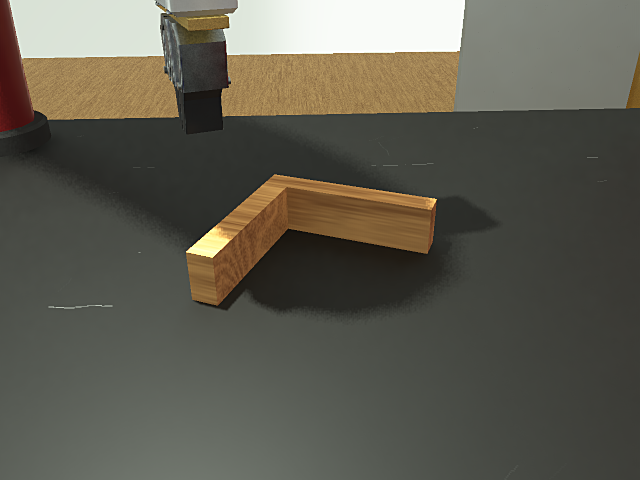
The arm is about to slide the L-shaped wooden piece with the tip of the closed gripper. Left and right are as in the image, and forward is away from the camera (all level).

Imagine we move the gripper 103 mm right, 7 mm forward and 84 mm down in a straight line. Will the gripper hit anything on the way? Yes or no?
Yes
